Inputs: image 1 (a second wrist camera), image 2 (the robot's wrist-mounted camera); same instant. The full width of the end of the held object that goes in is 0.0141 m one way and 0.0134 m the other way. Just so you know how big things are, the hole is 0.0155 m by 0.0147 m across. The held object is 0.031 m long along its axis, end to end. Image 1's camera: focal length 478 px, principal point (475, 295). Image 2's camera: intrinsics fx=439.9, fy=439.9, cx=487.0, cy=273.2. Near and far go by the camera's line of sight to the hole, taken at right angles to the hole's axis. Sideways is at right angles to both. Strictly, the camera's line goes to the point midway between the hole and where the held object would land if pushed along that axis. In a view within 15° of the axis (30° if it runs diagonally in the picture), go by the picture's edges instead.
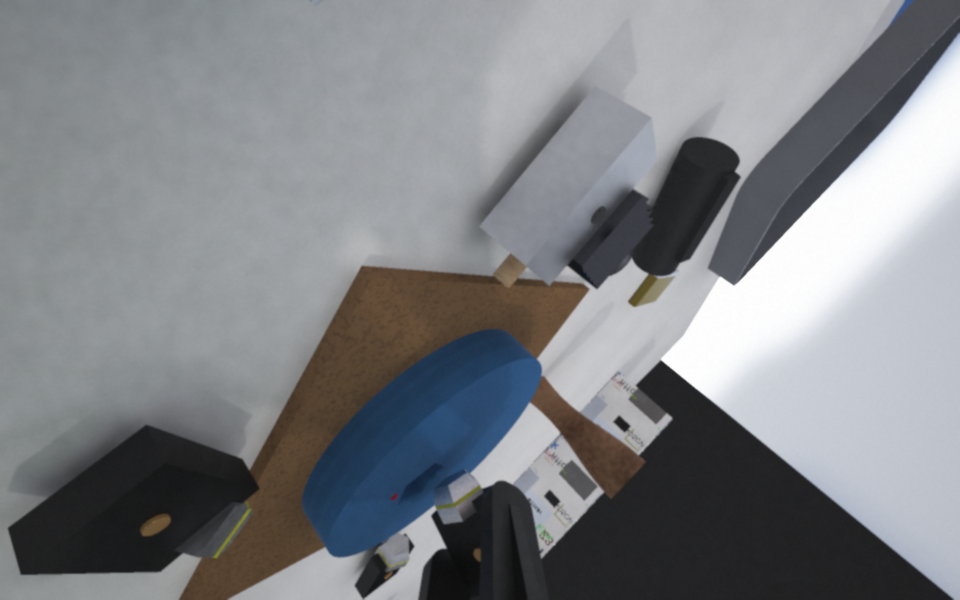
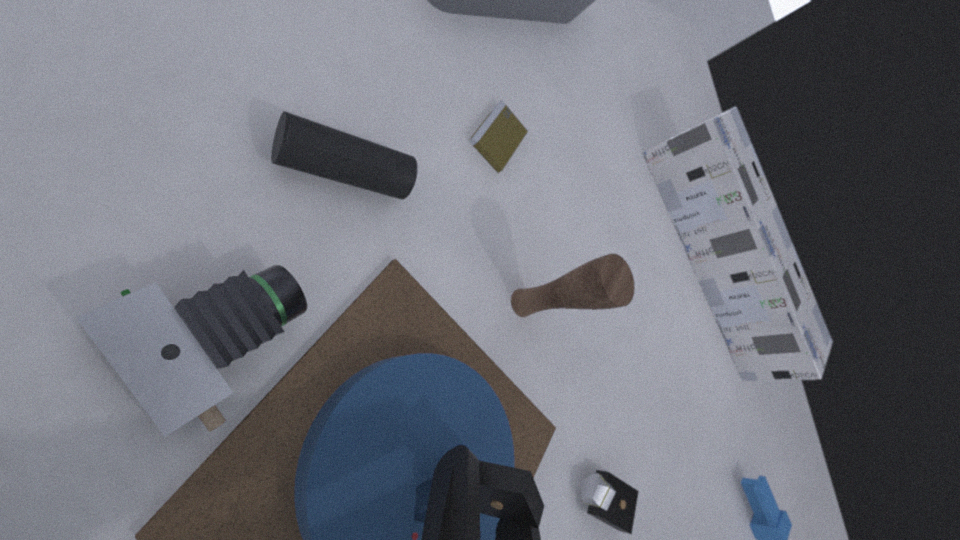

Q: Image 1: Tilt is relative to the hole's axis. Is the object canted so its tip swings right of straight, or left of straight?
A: Right

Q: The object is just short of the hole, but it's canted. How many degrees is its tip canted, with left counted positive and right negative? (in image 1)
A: -12°

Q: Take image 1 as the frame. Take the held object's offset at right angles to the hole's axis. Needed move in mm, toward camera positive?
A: 1.5 mm

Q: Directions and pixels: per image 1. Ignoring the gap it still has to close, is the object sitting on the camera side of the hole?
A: No

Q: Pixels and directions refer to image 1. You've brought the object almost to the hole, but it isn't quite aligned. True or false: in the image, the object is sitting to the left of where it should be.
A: False

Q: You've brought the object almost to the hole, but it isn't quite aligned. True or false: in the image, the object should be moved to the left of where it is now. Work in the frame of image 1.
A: True

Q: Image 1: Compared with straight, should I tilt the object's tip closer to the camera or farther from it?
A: Farther from the camera.
